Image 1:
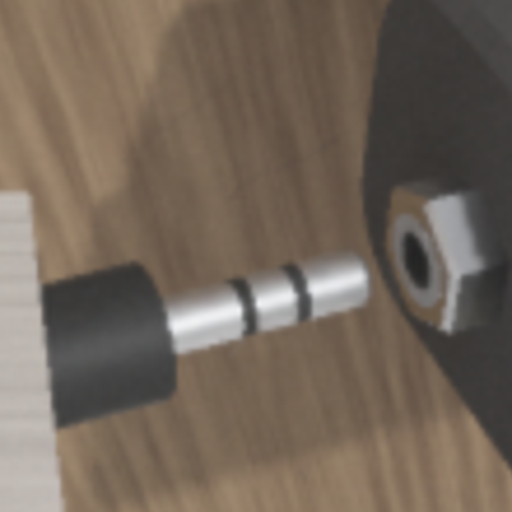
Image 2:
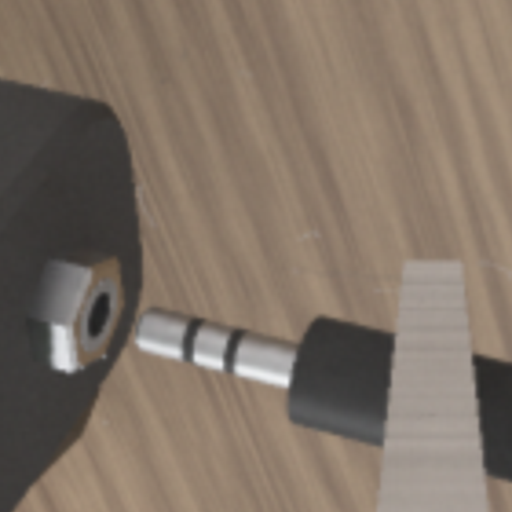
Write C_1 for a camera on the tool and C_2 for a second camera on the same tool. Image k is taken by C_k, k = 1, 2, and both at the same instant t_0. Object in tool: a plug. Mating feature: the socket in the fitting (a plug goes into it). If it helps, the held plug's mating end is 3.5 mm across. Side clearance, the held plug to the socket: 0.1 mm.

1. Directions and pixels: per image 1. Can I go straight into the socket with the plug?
Yes. It's lined up and straight, so guide it straight in.
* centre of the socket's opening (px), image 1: (416, 260)
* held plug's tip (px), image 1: (361, 275)
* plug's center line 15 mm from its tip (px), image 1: (134, 334)
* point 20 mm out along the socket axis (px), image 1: (114, 339)
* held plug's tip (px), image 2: (142, 326)
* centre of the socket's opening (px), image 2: (98, 315)
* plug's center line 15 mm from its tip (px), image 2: (321, 372)
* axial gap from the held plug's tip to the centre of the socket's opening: 4 mm
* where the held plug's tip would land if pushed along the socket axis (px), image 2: (98, 315)
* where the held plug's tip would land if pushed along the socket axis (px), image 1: (416, 260)

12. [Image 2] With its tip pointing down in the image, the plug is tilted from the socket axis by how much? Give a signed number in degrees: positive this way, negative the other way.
0
